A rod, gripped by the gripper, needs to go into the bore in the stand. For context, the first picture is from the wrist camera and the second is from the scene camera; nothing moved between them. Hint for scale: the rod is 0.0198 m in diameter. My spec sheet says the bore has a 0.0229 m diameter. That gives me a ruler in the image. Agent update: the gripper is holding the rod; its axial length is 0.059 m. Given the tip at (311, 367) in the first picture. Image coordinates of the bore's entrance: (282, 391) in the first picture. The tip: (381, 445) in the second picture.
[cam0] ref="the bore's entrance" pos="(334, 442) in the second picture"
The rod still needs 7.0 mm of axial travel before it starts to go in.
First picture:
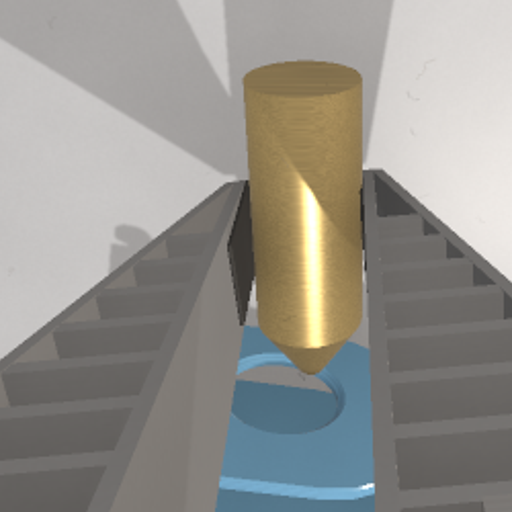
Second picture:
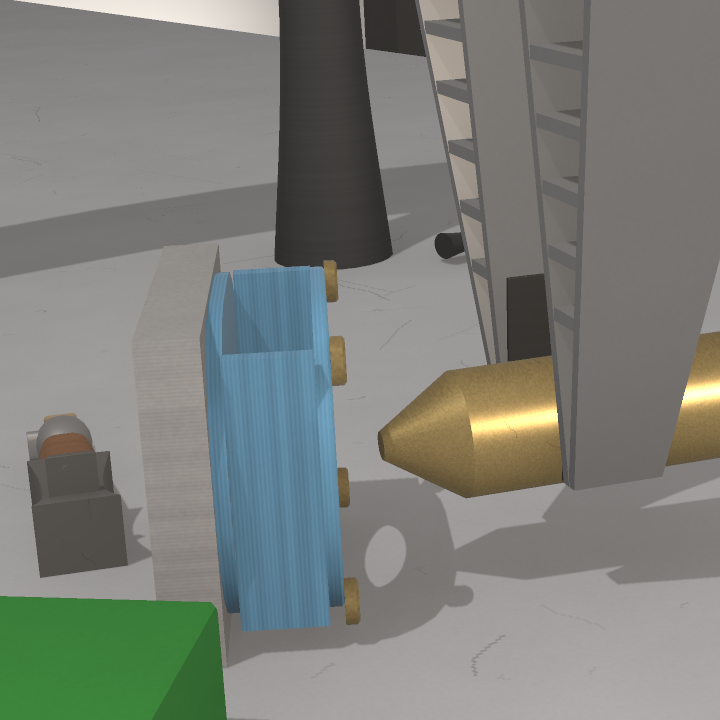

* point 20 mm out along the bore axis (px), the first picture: (297, 305)
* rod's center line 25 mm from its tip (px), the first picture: (308, 256)
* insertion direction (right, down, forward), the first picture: [-0.19, 0.91, 0.38]
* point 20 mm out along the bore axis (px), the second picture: (463, 434)
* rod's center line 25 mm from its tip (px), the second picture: (538, 421)
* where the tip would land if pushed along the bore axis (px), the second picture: (335, 448)
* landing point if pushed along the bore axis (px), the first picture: (306, 396)

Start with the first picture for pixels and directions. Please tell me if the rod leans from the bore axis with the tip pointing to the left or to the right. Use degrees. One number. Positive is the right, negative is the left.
+10

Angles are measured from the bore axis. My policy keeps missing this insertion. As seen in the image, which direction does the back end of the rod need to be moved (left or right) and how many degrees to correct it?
Right, 10 degrees

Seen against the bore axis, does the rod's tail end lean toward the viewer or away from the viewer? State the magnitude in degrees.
2° toward

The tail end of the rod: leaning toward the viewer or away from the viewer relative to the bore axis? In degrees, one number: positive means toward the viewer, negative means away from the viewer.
+2

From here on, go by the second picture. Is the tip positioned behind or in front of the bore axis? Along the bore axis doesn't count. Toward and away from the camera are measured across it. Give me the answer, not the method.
in front

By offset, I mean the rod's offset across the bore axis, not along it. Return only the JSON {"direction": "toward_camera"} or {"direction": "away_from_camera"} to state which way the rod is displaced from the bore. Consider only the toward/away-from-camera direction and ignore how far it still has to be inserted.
{"direction": "toward_camera"}

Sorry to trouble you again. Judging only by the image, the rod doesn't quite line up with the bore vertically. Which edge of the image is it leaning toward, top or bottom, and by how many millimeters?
Bottom, 1 mm

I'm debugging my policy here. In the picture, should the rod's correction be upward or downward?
Upward

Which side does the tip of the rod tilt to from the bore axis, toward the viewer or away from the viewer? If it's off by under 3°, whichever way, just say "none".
toward

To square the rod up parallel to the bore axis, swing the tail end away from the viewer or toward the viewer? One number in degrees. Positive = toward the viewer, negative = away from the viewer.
+9
